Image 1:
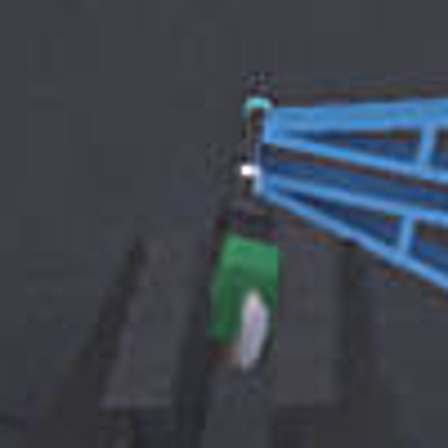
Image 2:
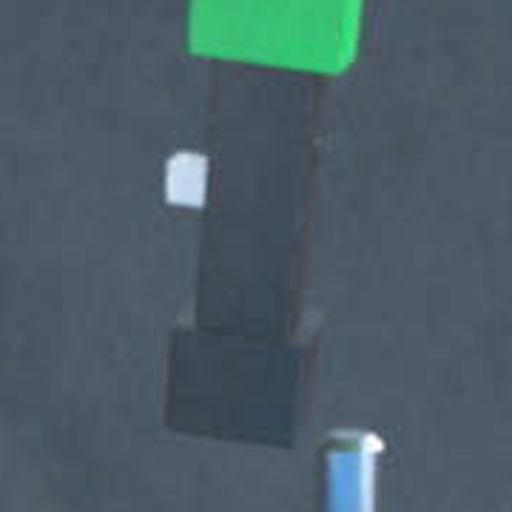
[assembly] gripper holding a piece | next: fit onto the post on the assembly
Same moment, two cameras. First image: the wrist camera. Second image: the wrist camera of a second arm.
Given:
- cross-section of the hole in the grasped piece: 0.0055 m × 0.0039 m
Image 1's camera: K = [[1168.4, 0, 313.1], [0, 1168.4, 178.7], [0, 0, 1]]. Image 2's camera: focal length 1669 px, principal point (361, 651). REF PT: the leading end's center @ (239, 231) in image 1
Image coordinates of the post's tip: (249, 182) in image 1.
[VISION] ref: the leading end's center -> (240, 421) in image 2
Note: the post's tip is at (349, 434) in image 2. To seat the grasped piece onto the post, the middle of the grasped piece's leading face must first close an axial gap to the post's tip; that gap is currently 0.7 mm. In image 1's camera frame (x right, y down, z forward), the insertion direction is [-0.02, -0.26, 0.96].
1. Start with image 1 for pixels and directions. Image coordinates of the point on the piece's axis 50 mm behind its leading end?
(251, 324)
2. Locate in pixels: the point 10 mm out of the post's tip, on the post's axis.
(247, 199)
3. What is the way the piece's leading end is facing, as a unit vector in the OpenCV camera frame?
[-0.09, -0.19, 0.98]
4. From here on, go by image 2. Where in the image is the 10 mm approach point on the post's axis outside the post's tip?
(353, 307)
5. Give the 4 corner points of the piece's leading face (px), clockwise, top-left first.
(187, 393), (313, 412), (297, 451), (163, 430)
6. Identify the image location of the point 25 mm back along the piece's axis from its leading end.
(270, 90)
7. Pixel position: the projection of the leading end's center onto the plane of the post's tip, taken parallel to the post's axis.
(240, 430)
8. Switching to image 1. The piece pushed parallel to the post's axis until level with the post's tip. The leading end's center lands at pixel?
(240, 230)
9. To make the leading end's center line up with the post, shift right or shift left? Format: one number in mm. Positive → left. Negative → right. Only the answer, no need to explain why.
-1
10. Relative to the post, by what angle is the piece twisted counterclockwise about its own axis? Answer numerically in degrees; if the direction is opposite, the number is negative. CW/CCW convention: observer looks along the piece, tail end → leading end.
-6.4
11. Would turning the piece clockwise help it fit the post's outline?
No.
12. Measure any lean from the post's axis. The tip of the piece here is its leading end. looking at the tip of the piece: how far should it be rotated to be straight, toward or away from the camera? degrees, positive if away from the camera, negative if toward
-4.7°
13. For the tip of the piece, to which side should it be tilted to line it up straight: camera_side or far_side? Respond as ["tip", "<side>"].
["tip", "camera_side"]
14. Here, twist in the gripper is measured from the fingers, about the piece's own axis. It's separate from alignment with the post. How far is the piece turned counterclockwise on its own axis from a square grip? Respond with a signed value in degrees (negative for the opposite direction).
-18.8
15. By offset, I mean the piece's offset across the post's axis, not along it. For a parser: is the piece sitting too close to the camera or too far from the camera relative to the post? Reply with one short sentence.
It is too far from the camera.
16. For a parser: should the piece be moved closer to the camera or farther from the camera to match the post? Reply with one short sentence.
It should be moved closer to the camera.
